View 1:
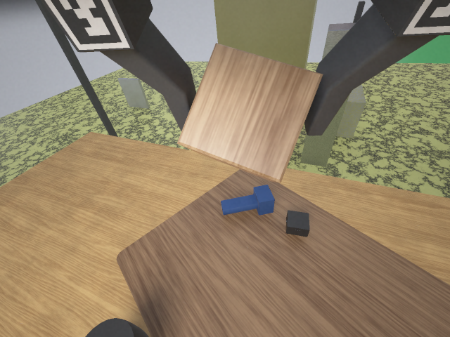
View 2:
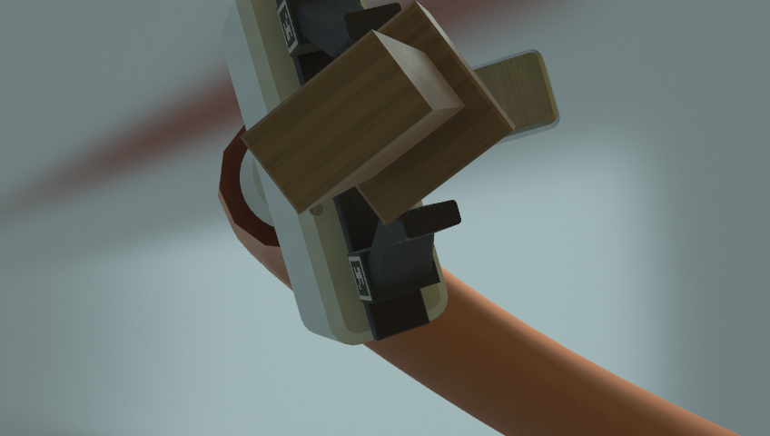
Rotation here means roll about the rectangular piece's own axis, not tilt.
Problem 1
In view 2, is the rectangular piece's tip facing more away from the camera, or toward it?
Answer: toward
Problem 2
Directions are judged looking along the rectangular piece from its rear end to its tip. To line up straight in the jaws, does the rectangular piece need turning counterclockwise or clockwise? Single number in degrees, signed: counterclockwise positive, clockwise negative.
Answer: 21
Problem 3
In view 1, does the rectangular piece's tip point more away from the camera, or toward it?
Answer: away
